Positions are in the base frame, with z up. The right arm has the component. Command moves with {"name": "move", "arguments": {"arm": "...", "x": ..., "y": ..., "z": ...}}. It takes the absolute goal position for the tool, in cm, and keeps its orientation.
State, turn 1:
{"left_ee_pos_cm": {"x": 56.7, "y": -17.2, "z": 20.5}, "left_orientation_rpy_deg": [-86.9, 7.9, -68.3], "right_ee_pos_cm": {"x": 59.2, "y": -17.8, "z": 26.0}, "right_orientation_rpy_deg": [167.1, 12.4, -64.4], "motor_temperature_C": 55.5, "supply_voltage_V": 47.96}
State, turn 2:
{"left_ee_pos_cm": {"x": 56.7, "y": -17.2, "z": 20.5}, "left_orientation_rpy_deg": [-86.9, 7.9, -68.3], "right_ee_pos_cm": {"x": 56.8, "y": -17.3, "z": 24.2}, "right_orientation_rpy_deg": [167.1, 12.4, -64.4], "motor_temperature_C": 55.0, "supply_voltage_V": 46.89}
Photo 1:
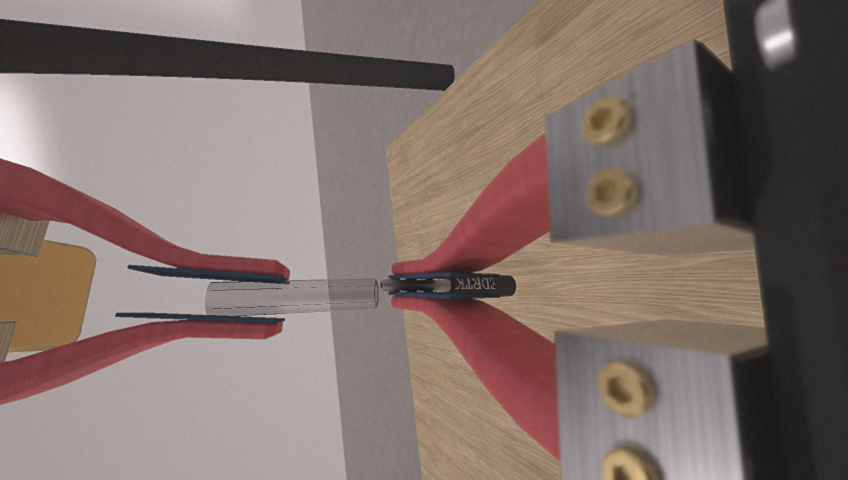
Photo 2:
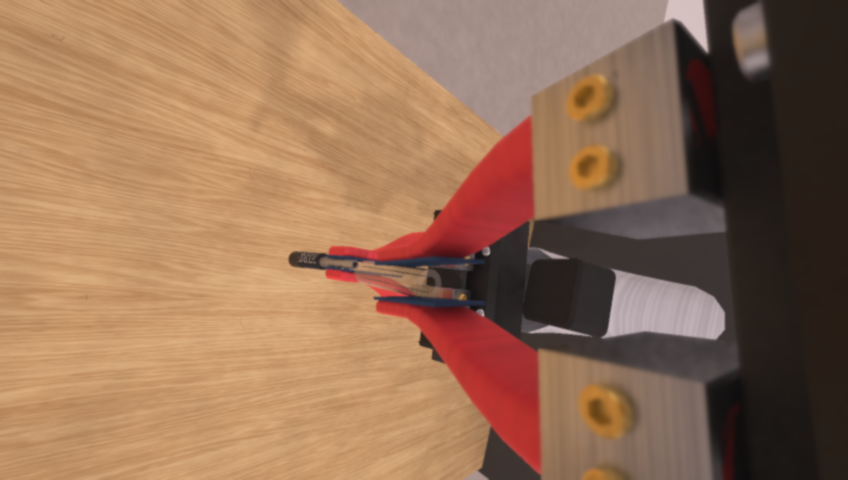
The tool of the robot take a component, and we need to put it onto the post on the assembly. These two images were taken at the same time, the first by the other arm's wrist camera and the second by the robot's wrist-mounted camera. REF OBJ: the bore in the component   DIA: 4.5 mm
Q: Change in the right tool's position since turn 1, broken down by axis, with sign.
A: {"x": -2.4, "y": 0.5, "z": -1.8}
